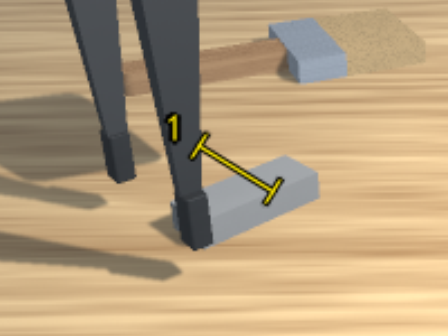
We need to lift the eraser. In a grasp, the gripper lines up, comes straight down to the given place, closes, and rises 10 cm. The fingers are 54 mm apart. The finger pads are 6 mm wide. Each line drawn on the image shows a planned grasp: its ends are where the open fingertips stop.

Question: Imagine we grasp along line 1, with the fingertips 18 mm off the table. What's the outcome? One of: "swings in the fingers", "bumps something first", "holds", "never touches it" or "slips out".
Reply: never touches it
